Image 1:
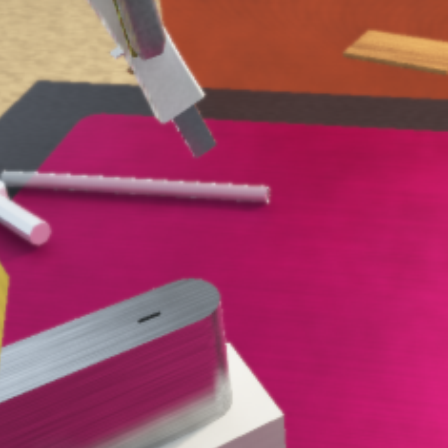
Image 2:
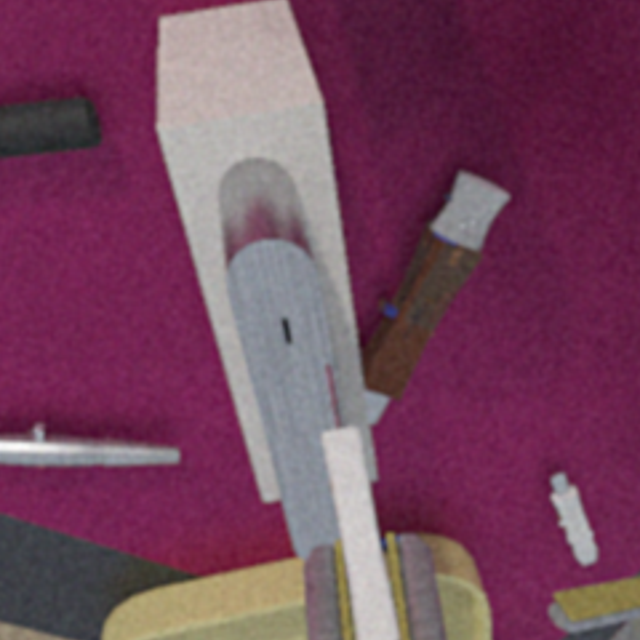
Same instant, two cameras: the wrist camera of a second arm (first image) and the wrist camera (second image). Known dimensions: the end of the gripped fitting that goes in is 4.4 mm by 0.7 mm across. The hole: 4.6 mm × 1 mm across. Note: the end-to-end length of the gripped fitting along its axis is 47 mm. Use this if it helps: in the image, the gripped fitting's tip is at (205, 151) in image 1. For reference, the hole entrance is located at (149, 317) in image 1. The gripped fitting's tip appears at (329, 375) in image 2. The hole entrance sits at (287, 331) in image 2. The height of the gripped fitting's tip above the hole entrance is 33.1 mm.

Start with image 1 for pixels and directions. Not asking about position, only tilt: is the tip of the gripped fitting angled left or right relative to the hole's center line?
right
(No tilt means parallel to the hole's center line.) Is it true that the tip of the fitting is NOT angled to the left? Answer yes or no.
yes
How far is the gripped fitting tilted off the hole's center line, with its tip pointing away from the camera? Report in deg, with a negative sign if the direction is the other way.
5
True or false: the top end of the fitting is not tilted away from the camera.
True
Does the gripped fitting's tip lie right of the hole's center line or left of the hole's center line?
right
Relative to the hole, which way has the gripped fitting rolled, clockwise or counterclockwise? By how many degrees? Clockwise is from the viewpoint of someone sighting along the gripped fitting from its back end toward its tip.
clockwise, 1°
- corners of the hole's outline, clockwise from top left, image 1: (136, 320), (159, 311), (161, 314), (138, 323)
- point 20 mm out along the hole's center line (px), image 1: (131, 231)
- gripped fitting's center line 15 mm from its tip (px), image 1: (164, 77)
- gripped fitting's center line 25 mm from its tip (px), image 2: (367, 582)
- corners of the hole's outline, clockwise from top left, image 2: (280, 318), (287, 317), (293, 344), (286, 345)
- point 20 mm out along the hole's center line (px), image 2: (301, 411)
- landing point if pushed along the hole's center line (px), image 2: (297, 237)
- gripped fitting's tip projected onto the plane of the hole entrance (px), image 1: (224, 302)
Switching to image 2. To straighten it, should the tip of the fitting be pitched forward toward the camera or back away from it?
The tip should be pitched back away from the camera.
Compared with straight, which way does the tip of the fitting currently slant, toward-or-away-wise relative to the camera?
Toward the camera
